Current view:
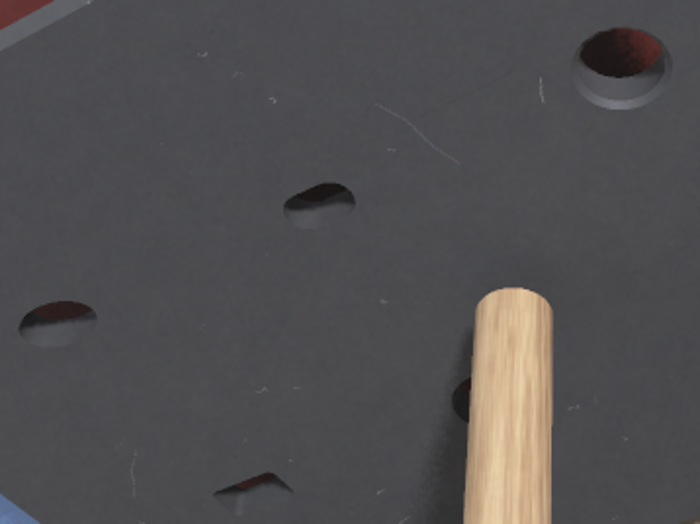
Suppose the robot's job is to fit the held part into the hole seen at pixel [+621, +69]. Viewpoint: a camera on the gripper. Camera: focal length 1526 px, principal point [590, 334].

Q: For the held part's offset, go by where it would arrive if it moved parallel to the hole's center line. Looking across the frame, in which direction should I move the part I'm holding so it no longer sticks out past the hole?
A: To the right.
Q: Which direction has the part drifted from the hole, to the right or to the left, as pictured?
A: It has drifted to the left.
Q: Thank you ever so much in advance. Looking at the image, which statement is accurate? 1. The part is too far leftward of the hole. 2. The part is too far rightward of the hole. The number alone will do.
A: 1
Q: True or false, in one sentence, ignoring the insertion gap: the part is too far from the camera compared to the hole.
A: True, it is too far from the camera.
